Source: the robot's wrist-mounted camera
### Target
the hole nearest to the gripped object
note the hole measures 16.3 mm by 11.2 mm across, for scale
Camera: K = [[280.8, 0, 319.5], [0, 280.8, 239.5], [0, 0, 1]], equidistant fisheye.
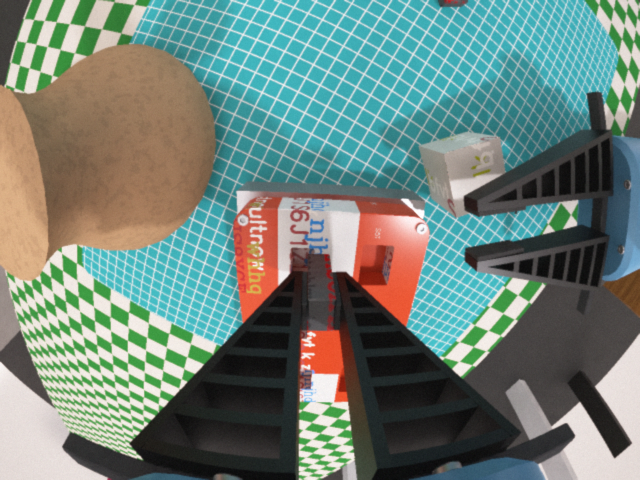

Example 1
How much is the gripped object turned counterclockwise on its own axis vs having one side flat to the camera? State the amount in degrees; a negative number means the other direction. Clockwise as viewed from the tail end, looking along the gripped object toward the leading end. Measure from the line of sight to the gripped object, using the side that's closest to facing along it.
-5

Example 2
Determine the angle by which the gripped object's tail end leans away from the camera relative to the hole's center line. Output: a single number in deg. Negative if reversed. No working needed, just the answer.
-1

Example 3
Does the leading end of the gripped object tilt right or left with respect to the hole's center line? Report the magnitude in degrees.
1° left

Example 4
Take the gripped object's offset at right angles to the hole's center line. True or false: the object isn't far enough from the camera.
False

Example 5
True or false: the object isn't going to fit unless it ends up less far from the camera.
True

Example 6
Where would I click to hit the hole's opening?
(302, 263)

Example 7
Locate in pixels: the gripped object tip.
(318, 267)

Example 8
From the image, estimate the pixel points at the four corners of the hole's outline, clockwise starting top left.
(290, 247), (314, 248), (313, 278), (290, 277)

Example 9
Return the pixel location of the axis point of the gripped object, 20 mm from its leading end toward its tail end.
(319, 291)

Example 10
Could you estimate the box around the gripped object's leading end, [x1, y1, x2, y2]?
[308, 254, 328, 280]

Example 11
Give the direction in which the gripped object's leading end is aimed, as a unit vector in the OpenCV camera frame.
[-0.03, -0.40, 0.92]

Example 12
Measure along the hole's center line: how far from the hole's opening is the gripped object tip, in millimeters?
2 mm

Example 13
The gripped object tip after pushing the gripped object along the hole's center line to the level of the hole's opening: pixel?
(318, 266)

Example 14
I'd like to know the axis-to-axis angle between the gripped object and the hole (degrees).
2
